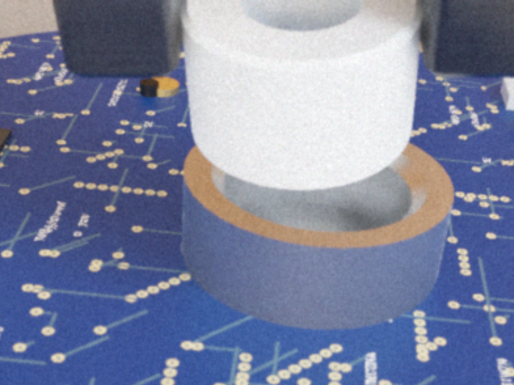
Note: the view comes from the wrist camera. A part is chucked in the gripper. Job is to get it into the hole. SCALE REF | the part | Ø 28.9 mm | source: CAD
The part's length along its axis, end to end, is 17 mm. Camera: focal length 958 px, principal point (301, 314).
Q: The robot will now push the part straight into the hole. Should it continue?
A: Not yet. Tilt the part's rear end 5 deg right and 10 deg farther from the camera, pivoting on its leading end. Move the part 3.4 mm right and 15.4 mm farther from the camera. Then push it straight in.
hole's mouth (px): (319, 175)
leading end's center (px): (301, 120)
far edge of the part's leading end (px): (307, 61)
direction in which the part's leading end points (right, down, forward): [0.00, 0.69, 0.72]
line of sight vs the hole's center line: 62 deg
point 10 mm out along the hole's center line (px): (326, 115)
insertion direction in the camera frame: [-0.09, 0.80, 0.59]
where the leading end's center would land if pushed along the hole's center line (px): (291, 223)
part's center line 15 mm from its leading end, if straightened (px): (312, 7)
